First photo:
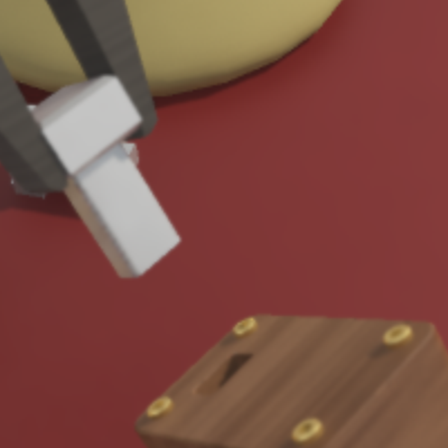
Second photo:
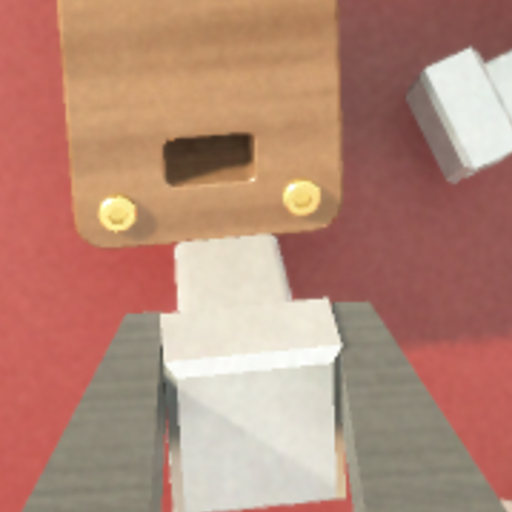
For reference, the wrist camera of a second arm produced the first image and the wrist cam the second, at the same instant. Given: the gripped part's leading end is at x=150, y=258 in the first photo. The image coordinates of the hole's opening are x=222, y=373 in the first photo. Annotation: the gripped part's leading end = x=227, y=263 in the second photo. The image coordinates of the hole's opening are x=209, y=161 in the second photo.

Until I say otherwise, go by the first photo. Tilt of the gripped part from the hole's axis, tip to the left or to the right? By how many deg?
0.4 degrees right
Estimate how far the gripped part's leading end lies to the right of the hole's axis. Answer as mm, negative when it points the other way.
0.0
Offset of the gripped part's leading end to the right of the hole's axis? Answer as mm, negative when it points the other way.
0.0
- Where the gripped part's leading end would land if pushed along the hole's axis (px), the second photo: x=210, y=161
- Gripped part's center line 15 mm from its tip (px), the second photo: x=241, y=342
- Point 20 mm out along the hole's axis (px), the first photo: x=165, y=282
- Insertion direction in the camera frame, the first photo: [0.45, 0.78, 0.43]
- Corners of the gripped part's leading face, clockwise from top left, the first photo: x=118, y=278, x=163, y=239, x=182, y=238, x=137, y=277
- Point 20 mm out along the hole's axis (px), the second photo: x=223, y=240
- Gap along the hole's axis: 25.1 mm
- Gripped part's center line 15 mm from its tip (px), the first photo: x=102, y=183
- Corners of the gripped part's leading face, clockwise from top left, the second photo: x=174, y=242, x=277, y=233, x=279, y=284, x=177, y=294
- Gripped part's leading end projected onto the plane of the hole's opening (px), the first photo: x=222, y=373
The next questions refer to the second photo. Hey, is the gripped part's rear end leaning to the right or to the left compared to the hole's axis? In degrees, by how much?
0.3 degrees right
